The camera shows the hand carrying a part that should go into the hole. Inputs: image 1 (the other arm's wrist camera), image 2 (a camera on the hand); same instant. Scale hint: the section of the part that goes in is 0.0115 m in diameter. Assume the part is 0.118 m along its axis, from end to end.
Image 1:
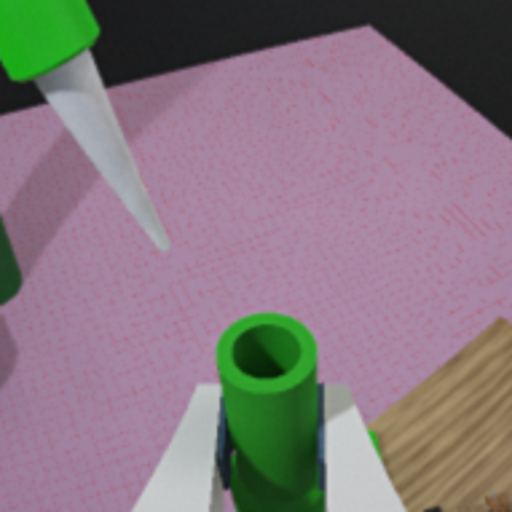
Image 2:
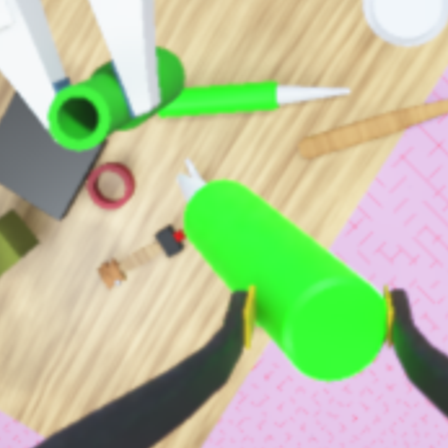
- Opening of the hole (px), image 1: (266, 351)
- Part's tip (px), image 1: (165, 247)
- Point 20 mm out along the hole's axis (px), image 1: (258, 272)
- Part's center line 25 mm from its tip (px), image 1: (104, 143)
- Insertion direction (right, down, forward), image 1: [0.01, 0.83, 0.55]
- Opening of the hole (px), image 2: (78, 118)
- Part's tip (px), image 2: (180, 178)
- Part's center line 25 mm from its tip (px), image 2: (202, 199)
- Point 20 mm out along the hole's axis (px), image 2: (55, 130)
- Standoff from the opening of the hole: 0.8 mm
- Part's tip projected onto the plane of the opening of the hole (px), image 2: (181, 177)
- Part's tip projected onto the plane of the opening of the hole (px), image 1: (165, 250)

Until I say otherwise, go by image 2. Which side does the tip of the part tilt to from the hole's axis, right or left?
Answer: Left

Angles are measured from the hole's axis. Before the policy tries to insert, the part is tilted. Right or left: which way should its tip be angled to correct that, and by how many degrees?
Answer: Right, 22.2 degrees

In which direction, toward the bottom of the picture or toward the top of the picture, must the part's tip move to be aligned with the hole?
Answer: Up

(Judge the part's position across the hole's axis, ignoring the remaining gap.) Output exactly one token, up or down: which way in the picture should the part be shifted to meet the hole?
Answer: up

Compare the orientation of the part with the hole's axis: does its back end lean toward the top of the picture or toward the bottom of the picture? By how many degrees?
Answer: Down, 1.1°

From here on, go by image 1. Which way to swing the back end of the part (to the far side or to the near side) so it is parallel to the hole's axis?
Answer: Near side
